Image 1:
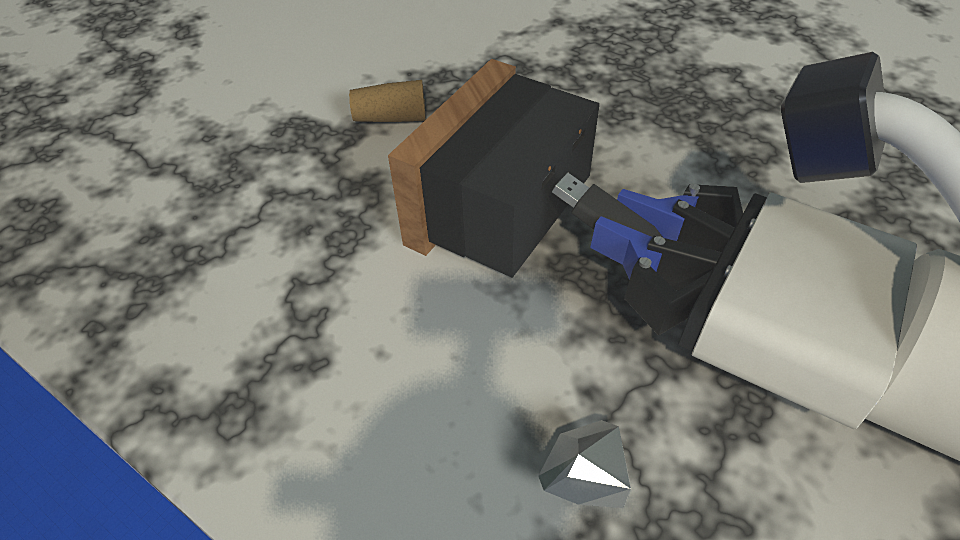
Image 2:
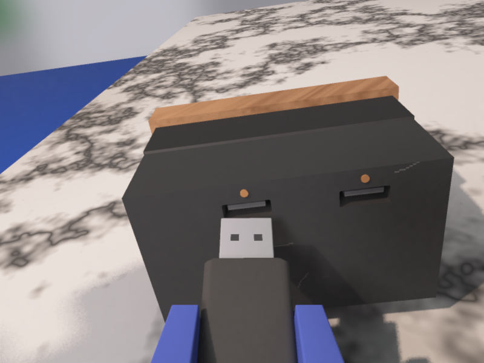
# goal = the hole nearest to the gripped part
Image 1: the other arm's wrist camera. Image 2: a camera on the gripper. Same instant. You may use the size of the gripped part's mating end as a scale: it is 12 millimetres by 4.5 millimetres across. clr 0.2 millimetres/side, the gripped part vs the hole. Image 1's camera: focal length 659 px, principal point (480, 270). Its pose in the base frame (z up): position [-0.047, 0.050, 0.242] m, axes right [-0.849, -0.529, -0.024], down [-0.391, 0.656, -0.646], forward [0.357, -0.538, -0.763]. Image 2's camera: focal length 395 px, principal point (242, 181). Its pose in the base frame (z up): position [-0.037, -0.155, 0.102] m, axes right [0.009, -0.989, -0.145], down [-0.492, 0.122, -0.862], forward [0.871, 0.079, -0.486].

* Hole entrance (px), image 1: (548, 177)
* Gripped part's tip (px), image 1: (559, 182)
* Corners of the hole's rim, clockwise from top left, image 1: (555, 165), (554, 173), (541, 189), (542, 181)
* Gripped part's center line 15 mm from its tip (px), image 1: (587, 201)
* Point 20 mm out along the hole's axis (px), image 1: (590, 193)
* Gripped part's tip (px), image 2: (246, 223)
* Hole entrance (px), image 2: (247, 210)
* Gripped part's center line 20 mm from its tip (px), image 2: (246, 301)
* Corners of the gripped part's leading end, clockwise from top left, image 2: (221, 217), (271, 217), (270, 228), (221, 228)
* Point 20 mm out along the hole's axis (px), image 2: (247, 263)
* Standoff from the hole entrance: 5.5 mm
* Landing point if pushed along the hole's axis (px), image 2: (246, 210)
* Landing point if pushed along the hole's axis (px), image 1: (548, 177)
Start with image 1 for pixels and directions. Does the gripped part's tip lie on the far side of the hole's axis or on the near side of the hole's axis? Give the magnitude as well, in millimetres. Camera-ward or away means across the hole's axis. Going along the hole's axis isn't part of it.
0.1 mm to the near side
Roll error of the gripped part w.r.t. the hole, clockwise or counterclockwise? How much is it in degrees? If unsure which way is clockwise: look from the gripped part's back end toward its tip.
7.8 degrees clockwise
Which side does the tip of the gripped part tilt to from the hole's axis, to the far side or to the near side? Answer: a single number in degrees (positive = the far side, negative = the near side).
-10.9
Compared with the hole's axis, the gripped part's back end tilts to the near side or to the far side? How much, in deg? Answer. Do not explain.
10.9 degrees to the far side
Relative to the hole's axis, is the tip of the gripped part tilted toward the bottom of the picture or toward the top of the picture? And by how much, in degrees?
13.9 degrees up
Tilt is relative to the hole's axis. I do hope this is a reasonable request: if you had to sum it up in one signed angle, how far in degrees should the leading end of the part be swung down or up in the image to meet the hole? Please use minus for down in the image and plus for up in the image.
-13.9°
